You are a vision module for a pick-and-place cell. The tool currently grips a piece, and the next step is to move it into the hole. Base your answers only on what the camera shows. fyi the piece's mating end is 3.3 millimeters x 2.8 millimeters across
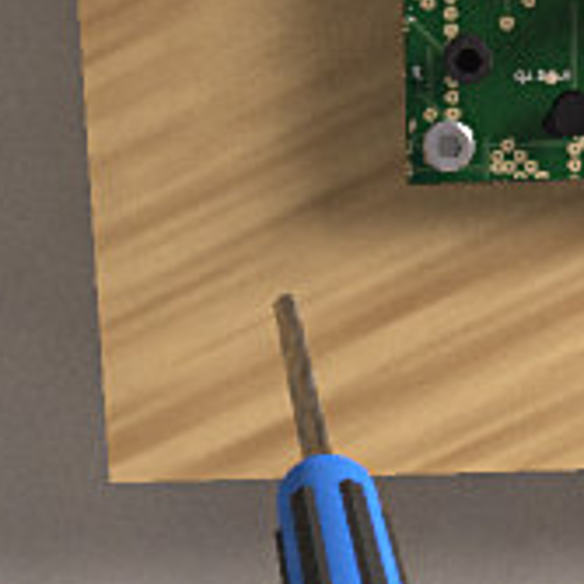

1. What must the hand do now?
Swing the piece's tail end 6 degrees left and 4 degrees up in the image, pivoting on its tip. Shift the piece 24.1 mm right and 31.9 mm up in the image. Then slide it straight in.
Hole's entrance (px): (468, 61)
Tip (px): (285, 304)
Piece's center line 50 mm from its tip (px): (313, 439)
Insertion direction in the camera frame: [-0.01, -0.25, 0.97]
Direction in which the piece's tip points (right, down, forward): [-0.11, -0.31, 0.94]
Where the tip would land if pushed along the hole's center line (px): (286, 300)
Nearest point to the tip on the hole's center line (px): (469, 63)
